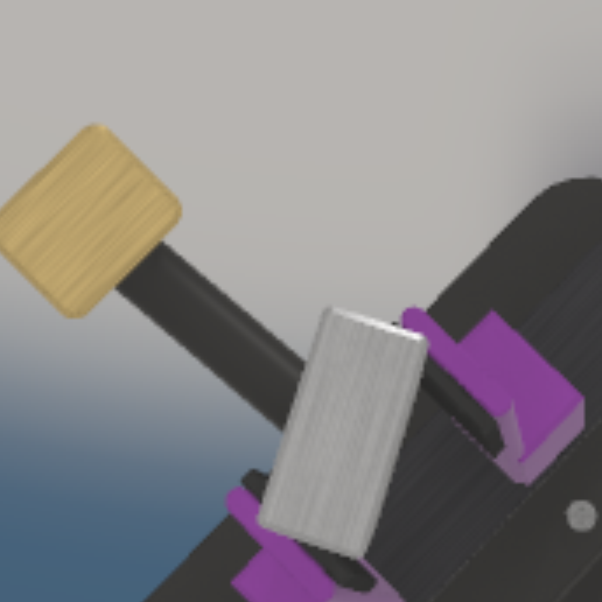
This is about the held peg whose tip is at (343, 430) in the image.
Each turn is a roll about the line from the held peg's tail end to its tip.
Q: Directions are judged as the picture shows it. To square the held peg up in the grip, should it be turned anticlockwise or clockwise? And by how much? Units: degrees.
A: Clockwise, 26.9°
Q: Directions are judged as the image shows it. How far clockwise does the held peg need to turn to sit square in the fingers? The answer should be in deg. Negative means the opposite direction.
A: 26.9
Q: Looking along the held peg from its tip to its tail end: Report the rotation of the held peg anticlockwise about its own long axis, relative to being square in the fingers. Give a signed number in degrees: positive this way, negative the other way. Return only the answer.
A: 26.9
